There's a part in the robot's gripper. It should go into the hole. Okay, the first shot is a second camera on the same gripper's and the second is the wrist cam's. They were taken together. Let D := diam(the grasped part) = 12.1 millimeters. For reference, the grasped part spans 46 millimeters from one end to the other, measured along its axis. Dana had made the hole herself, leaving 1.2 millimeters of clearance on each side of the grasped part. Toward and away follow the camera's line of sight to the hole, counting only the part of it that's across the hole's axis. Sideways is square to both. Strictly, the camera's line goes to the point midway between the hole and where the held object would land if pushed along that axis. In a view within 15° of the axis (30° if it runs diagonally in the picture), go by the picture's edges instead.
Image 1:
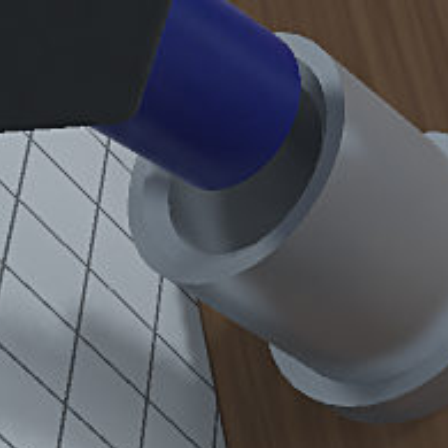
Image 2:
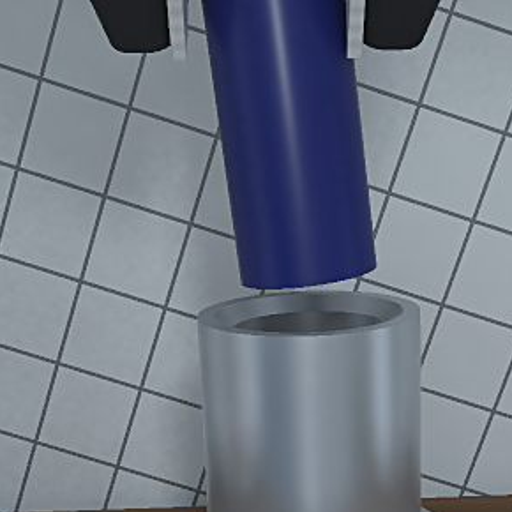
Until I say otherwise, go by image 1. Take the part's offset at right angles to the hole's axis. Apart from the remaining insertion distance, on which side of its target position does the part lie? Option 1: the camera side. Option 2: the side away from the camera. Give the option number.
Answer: 1
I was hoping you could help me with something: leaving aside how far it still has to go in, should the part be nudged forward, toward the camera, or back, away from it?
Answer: back
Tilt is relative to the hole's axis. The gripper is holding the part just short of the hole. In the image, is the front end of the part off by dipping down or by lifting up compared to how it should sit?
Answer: up
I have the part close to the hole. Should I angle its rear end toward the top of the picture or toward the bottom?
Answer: Top
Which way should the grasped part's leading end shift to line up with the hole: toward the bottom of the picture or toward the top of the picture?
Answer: Down
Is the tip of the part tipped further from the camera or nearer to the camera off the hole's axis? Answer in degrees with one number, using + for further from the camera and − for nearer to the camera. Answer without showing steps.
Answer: 4.5
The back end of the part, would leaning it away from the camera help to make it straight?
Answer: Yes
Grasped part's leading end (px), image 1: x=231, y=110
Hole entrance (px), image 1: x=230, y=158
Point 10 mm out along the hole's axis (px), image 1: x=147, y=97
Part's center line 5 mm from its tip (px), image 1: x=190, y=84
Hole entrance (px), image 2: x=308, y=311
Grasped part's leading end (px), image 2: x=308, y=274
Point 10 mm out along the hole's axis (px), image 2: x=305, y=200
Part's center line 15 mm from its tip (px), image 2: x=286, y=99
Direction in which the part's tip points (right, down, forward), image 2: [0.13, 0.94, 0.31]
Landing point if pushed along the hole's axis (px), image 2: x=310, y=318
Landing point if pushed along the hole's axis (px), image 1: x=263, y=135
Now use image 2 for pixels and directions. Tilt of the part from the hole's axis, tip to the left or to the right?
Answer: Right
